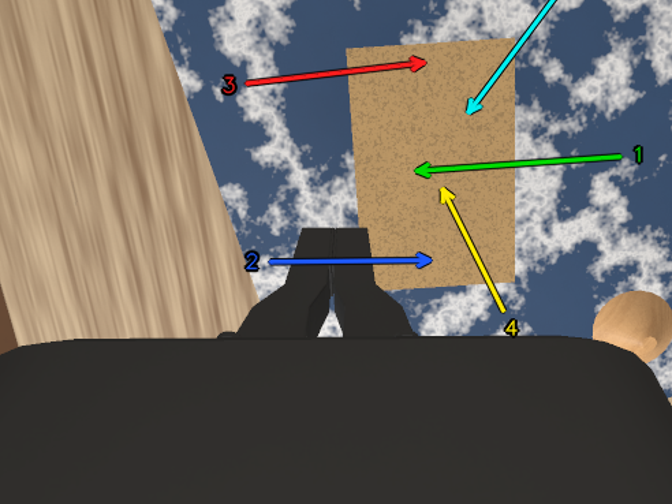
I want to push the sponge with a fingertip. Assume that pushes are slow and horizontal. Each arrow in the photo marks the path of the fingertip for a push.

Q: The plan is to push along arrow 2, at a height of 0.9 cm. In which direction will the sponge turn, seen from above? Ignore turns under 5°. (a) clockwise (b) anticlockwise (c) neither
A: b
